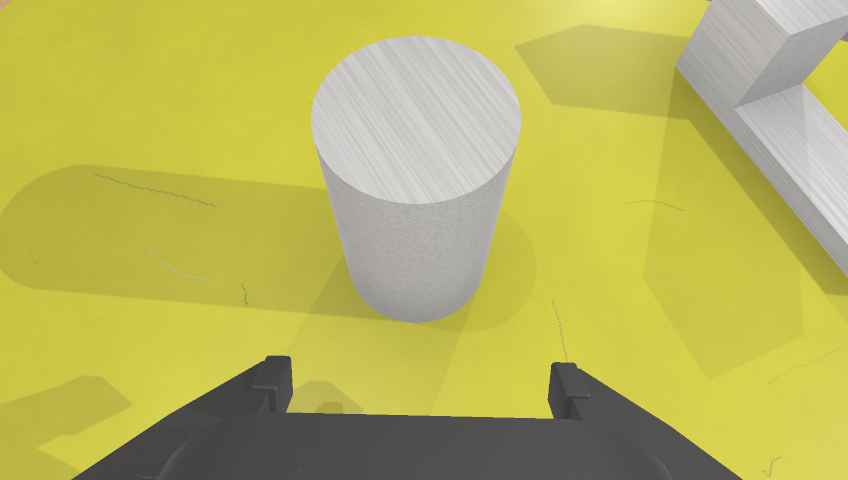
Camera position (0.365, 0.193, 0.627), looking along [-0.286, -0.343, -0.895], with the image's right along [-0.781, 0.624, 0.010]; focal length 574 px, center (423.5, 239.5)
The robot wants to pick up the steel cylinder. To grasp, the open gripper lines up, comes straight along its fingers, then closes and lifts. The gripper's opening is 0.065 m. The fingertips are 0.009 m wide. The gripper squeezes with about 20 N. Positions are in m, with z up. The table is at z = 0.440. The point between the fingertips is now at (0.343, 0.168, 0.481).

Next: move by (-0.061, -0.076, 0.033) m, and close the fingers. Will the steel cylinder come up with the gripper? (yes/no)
no
